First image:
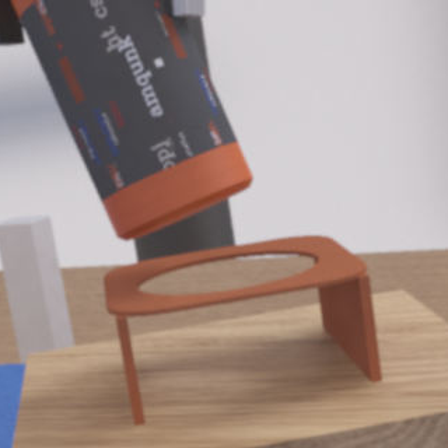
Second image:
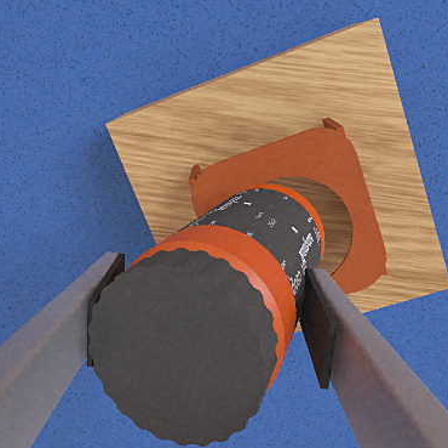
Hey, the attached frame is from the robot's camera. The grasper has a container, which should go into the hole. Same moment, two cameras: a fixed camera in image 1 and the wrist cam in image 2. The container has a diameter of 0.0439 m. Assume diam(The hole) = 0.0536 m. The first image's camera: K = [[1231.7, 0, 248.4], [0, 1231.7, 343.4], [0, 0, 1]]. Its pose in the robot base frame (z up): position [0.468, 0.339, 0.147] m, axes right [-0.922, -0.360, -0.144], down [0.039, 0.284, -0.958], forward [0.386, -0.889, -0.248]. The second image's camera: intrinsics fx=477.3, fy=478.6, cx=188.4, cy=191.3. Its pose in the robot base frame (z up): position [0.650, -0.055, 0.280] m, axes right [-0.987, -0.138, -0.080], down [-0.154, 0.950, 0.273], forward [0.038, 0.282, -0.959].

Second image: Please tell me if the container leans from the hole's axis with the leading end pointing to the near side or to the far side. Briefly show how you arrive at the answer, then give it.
Leading end at (269, 236)
50 mm back along its center line: (235, 278)
If it were straight, that would be at (283, 295)
The difference has a component of 25.0 px to the near side
At about 2.99 px/mm, that's 25.0 / 2.99 = 8.4 mm
Its back end leans asin(8.4 / 50) = 10° that way, so its leading end points to the far side
Answer: far side

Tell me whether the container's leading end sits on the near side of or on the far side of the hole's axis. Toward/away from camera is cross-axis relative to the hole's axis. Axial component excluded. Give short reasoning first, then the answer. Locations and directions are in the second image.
The second image: leading end at (269, 236), hole at (290, 235)
The first image: leading end at (188, 214), hole at (227, 271)
Let g be the gap along the axis, d the offset away from the second image's camera, and s the offset to the right in the second image
s ≈ -8.6 mm
In the second image it looks -2.2 mm out along the axis: 0.38 g + 0.93 d + 0.05 s = -2.2
In the first image it looks 18.3 mm out along the axis: 0.98 g - 0.19 d + 0.01 s = 18.3
Solving: g = 17.0 mm, d = -8.9 mm
Answer: near side

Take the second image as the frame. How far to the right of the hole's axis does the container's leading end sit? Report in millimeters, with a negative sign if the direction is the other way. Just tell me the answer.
-8.6

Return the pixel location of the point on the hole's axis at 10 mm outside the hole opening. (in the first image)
(222, 237)

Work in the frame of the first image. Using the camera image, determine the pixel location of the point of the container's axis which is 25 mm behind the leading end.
(153, 135)

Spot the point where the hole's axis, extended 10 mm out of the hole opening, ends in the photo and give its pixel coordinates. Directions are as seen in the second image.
(293, 244)

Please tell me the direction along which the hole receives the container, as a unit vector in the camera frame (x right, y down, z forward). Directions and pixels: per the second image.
[0.08, -0.27, 0.96]

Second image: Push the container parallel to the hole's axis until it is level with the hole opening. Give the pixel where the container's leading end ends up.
(266, 222)

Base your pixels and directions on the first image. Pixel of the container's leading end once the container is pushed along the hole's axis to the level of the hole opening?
(197, 270)
